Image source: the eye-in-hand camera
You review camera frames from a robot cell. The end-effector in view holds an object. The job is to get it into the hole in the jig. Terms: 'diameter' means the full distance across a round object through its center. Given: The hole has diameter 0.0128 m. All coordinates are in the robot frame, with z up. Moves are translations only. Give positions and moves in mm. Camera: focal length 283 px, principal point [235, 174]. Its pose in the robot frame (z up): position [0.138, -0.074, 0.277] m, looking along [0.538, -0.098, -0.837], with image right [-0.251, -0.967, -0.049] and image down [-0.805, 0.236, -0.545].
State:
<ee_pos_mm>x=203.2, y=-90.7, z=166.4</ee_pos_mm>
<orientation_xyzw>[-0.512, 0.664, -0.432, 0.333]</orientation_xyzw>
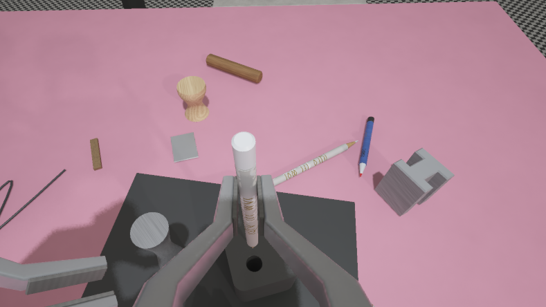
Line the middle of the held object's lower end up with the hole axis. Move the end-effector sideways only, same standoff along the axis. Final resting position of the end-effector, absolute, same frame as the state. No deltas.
x=192.7, y=-88.5, z=166.4
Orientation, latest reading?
[-0.512, 0.664, -0.432, 0.333]
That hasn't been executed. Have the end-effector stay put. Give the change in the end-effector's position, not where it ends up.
x=0.0, y=0.0, z=0.0
